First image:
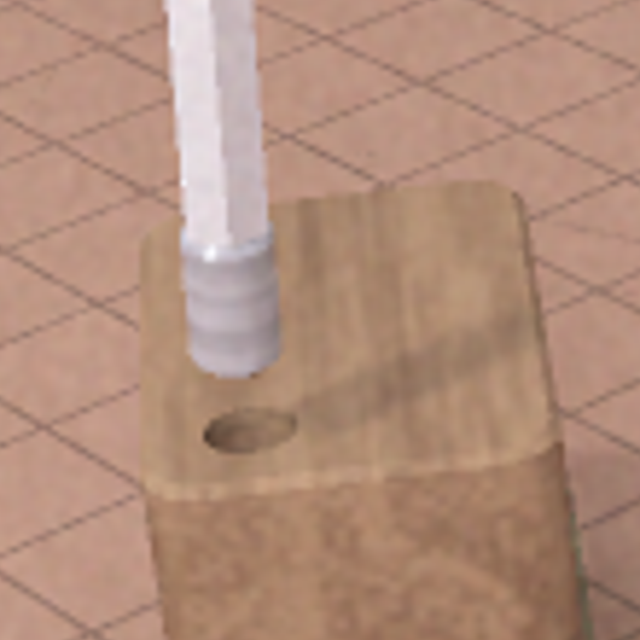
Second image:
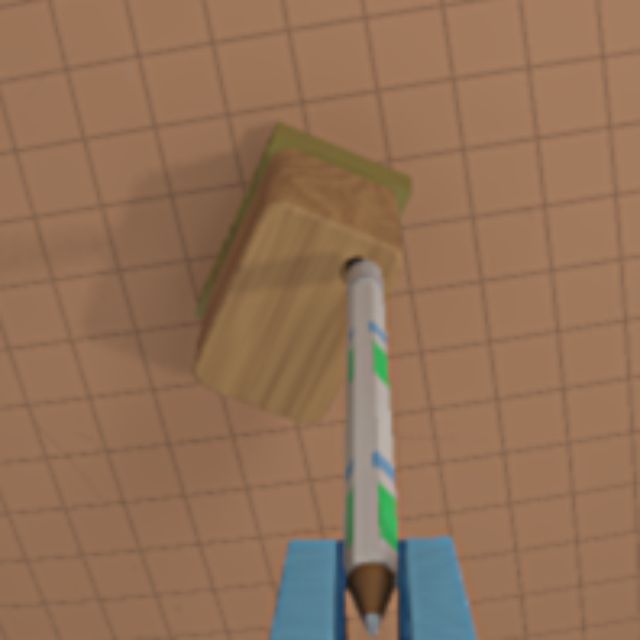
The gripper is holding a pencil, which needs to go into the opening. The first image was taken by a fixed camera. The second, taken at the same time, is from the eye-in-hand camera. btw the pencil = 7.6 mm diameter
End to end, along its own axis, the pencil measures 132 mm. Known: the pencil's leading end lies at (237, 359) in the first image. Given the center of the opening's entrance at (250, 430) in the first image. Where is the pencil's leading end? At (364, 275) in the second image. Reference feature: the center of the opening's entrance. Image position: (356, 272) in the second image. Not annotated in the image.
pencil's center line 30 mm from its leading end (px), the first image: (212, 42)
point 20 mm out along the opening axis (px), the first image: (220, 215)
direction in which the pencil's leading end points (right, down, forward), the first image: [0.00, 0.82, 0.57]
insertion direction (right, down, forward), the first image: [0.08, 0.88, 0.47]
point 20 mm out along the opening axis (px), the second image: (357, 314)
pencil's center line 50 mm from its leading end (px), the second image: (366, 365)
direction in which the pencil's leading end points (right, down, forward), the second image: [-0.01, -0.27, 0.96]
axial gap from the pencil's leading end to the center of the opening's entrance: 8.9 mm
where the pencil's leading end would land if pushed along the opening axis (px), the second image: (364, 257)
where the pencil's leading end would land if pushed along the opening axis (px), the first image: (251, 454)

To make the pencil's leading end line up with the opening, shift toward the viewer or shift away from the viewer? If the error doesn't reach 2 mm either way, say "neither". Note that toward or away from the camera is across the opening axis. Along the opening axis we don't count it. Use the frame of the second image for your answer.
away

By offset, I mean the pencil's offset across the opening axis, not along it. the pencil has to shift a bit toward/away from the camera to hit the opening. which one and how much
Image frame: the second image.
away, 3.8 mm

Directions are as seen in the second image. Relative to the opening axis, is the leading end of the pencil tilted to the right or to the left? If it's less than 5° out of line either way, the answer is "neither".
neither

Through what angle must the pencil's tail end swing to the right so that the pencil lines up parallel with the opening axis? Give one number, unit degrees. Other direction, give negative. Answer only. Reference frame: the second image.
0

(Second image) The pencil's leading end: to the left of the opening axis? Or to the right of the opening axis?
right

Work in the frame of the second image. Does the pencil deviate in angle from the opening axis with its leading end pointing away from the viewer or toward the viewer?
away

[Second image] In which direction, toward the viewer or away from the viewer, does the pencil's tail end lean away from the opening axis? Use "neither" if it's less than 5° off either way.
toward

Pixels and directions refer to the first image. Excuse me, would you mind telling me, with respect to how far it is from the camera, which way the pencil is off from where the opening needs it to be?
Too near the camera

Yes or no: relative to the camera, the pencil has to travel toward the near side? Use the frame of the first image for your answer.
No
